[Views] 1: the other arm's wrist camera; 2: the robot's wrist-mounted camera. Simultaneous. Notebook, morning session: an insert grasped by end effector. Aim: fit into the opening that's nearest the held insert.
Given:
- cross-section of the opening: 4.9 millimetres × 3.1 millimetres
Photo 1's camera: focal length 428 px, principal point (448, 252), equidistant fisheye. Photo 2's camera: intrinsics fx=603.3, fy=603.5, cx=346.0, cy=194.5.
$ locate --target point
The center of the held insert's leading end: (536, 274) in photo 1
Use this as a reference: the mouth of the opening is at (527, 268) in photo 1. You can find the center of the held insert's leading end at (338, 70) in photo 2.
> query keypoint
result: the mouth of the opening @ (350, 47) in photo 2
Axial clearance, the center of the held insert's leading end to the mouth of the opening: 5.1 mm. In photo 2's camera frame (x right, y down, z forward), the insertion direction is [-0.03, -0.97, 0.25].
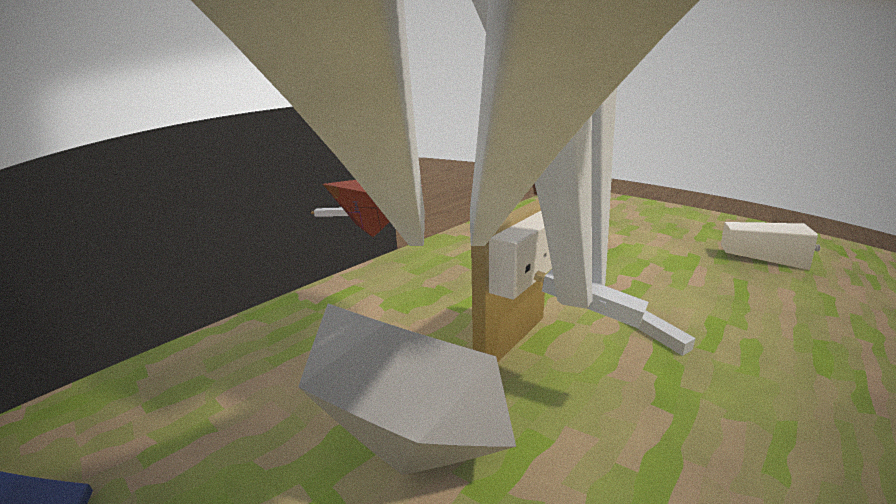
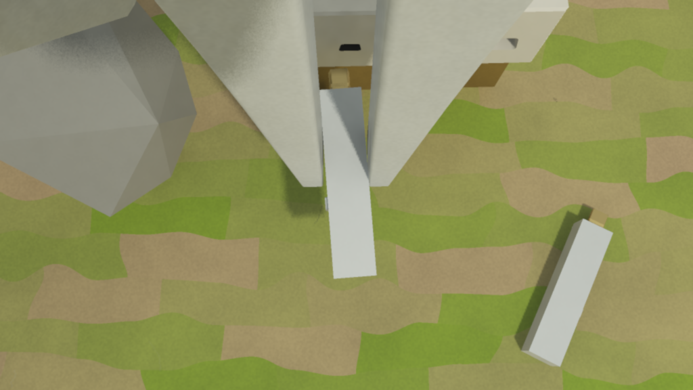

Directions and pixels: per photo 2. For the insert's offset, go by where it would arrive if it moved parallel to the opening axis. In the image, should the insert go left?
No
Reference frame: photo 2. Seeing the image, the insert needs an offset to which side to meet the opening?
The right
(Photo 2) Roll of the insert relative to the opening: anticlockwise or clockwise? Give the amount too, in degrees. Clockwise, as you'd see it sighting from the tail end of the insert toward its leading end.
Anticlockwise, 1°
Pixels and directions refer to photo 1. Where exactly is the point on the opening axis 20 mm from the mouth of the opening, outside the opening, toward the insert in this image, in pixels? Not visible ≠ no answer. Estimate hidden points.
(573, 278)
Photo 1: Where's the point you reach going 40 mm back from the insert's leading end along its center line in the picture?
(631, 310)
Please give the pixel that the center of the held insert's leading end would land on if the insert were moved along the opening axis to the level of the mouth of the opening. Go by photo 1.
(524, 272)
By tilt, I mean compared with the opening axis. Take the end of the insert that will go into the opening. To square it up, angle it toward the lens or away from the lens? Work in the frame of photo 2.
Away from the lens
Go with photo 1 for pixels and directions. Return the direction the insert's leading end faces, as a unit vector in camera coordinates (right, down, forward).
[-0.82, -0.31, 0.47]
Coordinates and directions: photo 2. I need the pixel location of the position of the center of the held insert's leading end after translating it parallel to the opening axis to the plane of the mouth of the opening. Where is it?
(337, 49)
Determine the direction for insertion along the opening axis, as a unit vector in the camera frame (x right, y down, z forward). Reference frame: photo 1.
[-0.80, -0.18, 0.57]
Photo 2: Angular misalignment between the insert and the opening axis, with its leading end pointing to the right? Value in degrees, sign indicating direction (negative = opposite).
-2
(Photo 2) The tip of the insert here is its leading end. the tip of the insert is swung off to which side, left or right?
left
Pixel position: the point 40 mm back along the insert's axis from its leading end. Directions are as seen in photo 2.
(352, 252)
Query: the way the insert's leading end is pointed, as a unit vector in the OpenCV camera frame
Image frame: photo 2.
[-0.08, -0.99, 0.09]
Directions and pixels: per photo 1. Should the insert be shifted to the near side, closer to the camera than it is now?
No
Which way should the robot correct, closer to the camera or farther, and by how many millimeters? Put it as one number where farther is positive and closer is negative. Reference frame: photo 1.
+2.1 mm
